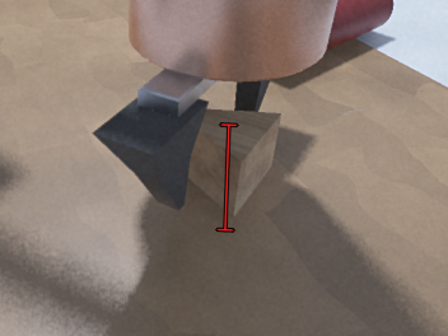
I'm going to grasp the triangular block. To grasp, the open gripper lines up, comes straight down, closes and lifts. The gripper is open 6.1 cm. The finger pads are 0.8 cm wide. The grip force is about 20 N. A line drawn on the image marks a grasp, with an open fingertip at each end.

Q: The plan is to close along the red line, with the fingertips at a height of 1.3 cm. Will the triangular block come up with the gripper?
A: Yes.
